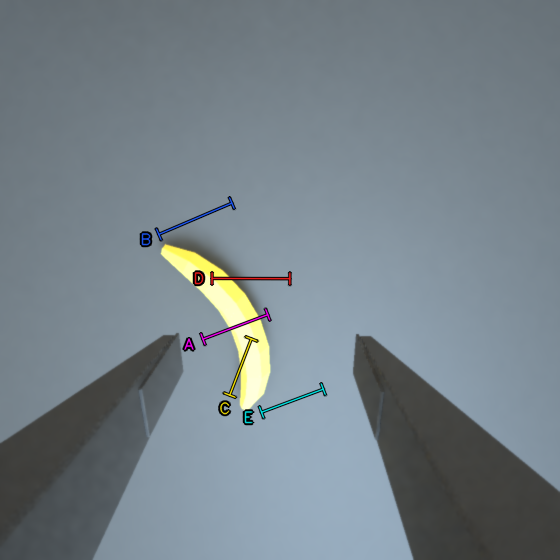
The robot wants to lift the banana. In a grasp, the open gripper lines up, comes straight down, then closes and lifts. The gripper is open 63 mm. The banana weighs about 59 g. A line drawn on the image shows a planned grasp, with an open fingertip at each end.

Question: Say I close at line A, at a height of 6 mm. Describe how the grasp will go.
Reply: It's held firmly, and lifts cleanly.

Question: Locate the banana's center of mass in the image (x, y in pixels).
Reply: [235, 327]
